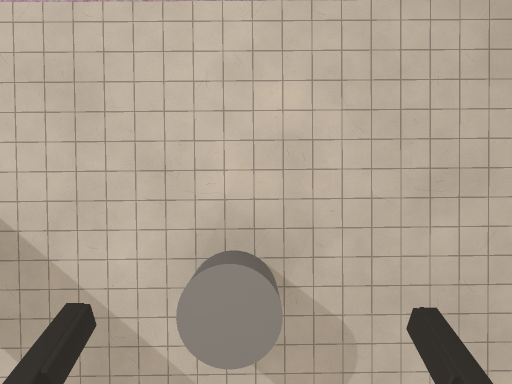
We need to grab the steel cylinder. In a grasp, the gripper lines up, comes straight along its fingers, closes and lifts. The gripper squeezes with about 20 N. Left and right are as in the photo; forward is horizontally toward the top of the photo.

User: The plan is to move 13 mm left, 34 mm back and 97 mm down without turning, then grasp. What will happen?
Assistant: It's held firmly, and lifts cleanly.

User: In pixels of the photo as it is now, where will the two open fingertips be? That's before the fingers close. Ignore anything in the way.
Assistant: (153, 302) and (311, 304)

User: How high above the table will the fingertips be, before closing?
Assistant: 12 mm

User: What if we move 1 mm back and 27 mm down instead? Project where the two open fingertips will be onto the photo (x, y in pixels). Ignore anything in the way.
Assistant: (128, 290) and (375, 293)
